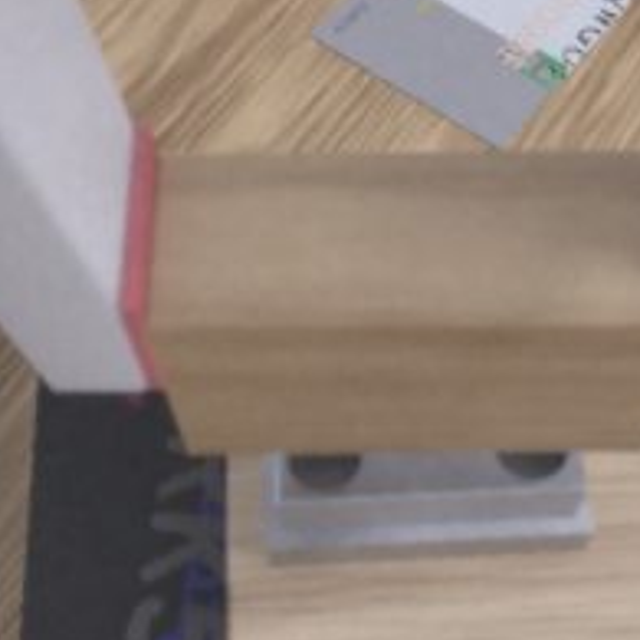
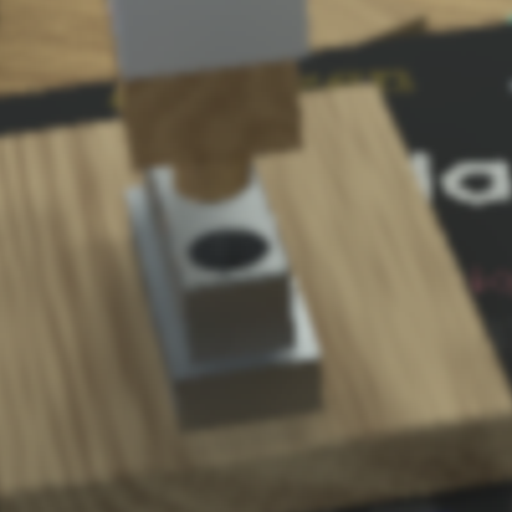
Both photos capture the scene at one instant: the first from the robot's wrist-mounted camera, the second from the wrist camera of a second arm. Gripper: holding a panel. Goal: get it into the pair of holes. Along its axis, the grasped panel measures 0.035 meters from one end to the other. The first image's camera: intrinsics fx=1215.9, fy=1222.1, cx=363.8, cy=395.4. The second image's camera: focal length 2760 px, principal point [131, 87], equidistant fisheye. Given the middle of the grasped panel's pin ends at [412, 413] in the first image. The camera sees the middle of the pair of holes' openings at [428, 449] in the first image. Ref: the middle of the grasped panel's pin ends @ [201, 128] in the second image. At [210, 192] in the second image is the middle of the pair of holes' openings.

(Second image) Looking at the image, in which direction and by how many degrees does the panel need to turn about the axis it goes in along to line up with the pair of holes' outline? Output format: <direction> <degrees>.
counterclockwise 3
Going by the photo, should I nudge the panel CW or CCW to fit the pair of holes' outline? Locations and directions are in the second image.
Nudge it 3° CCW.
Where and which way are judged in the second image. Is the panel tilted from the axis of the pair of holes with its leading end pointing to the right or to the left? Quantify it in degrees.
0°
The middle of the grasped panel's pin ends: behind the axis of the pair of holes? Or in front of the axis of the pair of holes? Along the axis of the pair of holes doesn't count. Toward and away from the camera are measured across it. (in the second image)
in front
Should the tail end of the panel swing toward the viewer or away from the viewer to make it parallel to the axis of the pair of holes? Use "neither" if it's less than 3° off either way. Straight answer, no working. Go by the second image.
neither
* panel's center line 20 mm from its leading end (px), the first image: [417, 323]
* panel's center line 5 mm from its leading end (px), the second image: [197, 86]
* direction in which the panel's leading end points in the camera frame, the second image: [0.09, 0.87, 0.48]
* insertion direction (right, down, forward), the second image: [0.09, 0.87, 0.48]
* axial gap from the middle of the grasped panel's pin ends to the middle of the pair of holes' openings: 0.90 cm
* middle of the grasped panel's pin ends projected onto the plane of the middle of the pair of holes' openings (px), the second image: [208, 202]
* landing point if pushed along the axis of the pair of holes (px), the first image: [410, 446]
